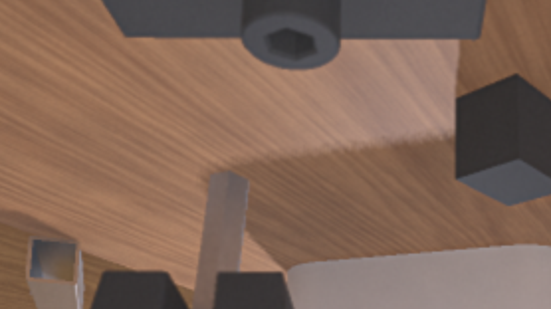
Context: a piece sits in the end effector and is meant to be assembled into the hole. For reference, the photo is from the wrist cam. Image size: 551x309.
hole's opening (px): (290, 44)
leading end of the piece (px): (229, 181)
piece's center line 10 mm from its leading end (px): (223, 230)
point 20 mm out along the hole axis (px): (287, 160)
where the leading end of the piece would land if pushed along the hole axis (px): (234, 77)
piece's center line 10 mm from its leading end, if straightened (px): (227, 237)
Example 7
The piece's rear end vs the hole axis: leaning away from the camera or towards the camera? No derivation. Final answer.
towards
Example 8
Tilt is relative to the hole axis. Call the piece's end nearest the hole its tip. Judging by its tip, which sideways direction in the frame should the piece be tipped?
Left
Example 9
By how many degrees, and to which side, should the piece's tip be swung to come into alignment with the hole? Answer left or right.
3 degrees, left
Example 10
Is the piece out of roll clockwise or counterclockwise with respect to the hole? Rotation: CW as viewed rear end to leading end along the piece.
clockwise
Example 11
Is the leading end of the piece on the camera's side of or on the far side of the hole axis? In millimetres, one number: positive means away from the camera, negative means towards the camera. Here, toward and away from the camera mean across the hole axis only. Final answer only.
+12.2
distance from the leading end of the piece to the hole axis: 15.3 mm
